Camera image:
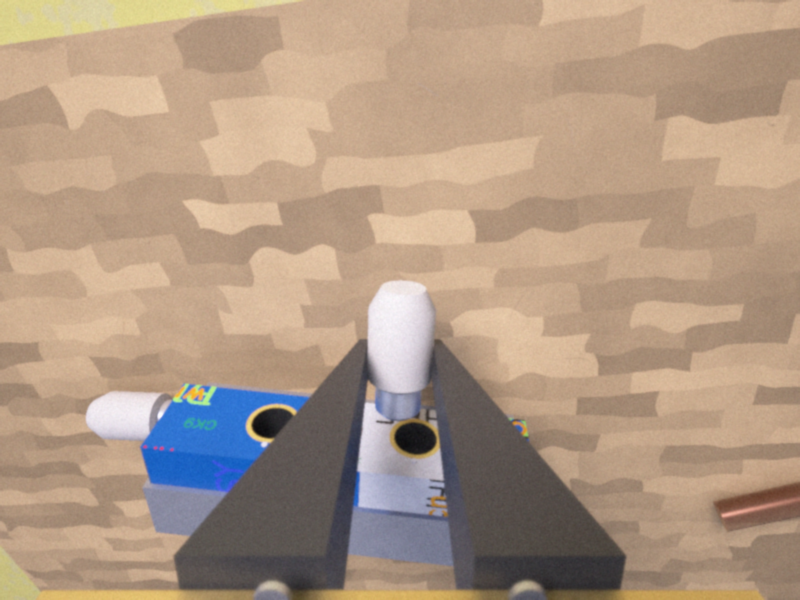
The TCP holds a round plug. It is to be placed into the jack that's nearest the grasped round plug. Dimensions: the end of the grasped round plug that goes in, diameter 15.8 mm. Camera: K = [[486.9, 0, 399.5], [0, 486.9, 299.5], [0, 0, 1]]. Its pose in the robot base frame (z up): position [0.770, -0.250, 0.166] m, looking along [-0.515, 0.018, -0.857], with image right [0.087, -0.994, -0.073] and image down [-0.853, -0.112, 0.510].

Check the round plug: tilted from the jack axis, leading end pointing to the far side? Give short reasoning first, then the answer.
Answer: Leading end at [397, 412]
30 mm back along its center line: [401, 332]
If it were straight, that would be at [404, 341]
The difference has a component of 10.0 px to the far side
At about 1.82 px/mm, that's 10.0 / 1.82 = 5.5 mm
Its tail end leans asin(5.5 / 30) = 11° that way, so its leading end points to the near side
=> no
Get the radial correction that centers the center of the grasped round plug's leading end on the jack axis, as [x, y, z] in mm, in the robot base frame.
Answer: [0.1, -7.5, -3.9]
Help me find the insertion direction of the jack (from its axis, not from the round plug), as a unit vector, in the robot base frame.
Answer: [-1.00, -0.01, 0.00]
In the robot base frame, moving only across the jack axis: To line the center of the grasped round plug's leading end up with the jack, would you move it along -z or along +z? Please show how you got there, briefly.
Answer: Move right ≈ 7.4 mm, along [0.01, -1.00, 0.02]
Move to the far side ≈ 4.0 mm, along [0.00, -0.02, -1.00]
z: 7.4 × 0.02 + 4.0 × -1.0 = -3.9 mm
=> -z
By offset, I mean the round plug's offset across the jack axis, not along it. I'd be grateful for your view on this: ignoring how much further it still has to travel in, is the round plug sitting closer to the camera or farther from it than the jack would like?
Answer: closer
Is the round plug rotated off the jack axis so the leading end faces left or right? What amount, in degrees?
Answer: right, 3°
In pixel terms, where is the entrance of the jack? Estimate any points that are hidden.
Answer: [415, 437]
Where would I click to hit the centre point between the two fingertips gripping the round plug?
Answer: [399, 352]
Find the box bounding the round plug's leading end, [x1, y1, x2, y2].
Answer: [381, 403, 413, 421]
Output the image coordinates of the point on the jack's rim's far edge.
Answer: [416, 422]
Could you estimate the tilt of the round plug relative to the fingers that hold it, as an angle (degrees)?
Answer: 88°
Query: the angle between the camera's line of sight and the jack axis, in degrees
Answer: 43°
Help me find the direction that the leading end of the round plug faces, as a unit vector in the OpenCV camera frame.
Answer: [-0.04, 0.94, 0.35]
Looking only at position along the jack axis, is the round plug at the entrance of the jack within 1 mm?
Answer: no
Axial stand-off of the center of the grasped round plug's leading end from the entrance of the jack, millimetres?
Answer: 15.6 mm
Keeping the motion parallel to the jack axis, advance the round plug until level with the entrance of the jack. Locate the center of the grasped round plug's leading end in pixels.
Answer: [394, 443]
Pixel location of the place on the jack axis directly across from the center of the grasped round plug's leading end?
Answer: [419, 406]
